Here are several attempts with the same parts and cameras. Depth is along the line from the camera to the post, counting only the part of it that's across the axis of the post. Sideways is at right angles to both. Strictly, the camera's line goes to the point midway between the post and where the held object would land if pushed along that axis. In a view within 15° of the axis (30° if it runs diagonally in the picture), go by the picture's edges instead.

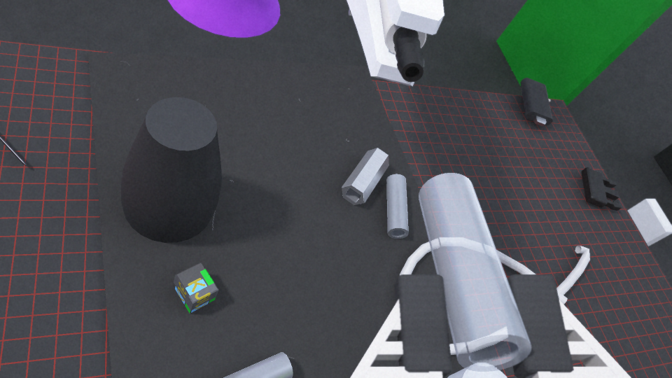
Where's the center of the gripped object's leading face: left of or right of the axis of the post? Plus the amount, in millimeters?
2.5 mm right

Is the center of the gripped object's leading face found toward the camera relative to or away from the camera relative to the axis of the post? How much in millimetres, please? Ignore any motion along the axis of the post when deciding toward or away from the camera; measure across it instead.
4.8 mm away

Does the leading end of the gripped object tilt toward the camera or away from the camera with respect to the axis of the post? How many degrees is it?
1 deg away
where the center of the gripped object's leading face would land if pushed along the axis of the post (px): [422, 82]

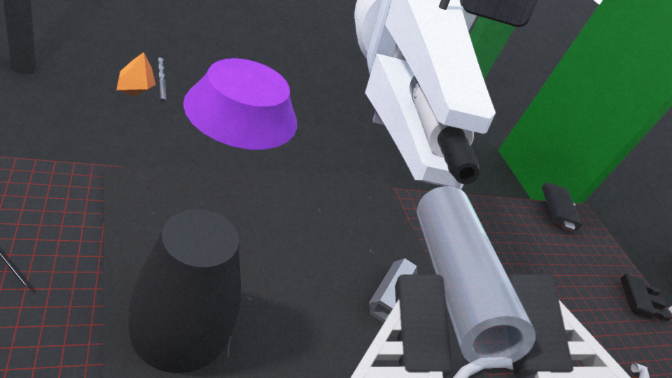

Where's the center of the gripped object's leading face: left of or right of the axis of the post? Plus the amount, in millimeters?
9.9 mm left
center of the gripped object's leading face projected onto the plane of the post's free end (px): [432, 176]

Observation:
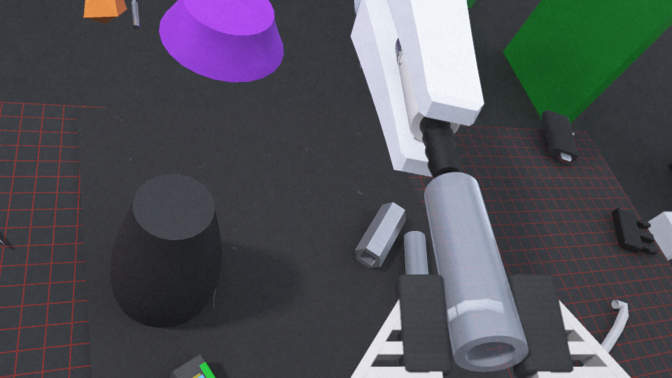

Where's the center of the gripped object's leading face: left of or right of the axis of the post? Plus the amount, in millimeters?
0.0 mm

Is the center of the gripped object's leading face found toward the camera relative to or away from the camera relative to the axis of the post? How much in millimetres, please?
0.0 mm

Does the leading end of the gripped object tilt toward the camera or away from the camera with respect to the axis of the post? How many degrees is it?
0 deg
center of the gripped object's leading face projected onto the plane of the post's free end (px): [447, 176]

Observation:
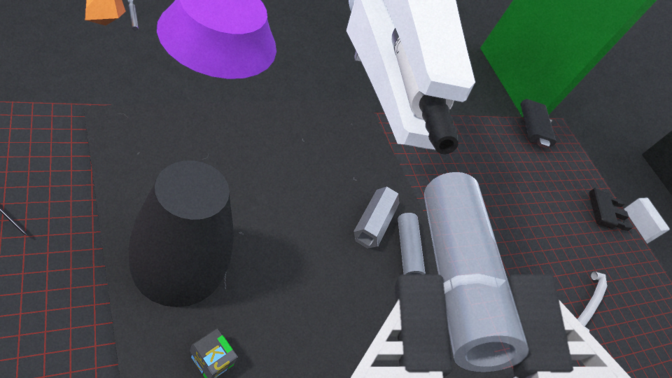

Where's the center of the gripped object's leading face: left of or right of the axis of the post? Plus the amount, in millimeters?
2.8 mm left

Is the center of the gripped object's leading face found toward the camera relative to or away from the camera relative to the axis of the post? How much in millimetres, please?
9.5 mm toward
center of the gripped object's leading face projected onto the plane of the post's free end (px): [430, 126]

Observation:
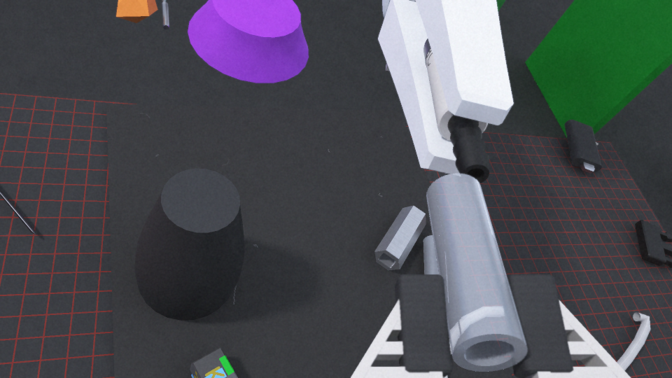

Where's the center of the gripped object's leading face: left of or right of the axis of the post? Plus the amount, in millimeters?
6.8 mm left
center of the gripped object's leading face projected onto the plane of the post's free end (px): [450, 174]

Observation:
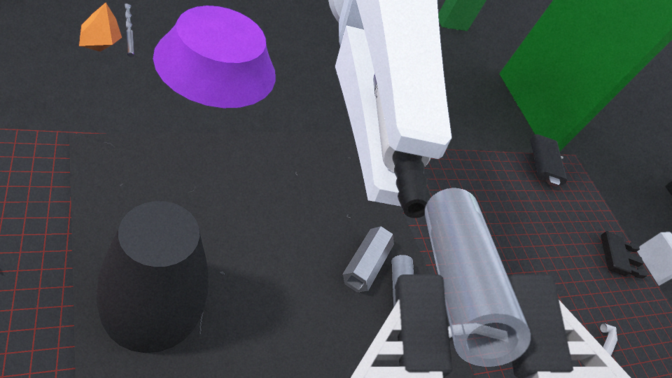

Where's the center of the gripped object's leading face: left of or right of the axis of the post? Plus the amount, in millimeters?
9.4 mm right

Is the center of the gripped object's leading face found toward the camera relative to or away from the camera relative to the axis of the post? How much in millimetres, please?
0.5 mm toward

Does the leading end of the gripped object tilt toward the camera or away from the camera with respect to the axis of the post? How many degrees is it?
11 deg away
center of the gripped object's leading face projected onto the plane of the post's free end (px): [448, 200]

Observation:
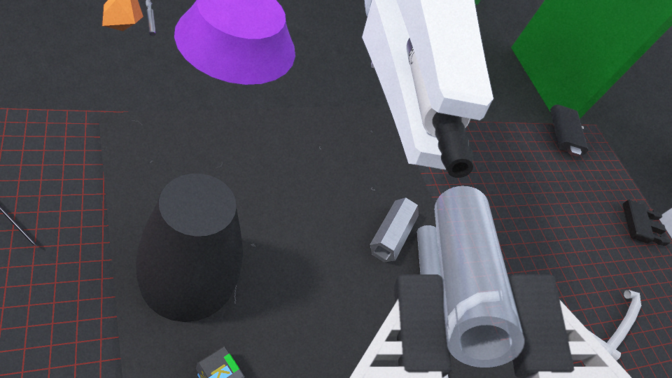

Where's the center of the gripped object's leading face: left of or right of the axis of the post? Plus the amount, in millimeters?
2.5 mm left

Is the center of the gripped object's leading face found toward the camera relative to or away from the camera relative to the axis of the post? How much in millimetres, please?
1.0 mm away

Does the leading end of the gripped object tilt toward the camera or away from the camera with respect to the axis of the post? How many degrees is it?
13 deg away
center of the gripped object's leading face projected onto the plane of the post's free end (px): [452, 173]
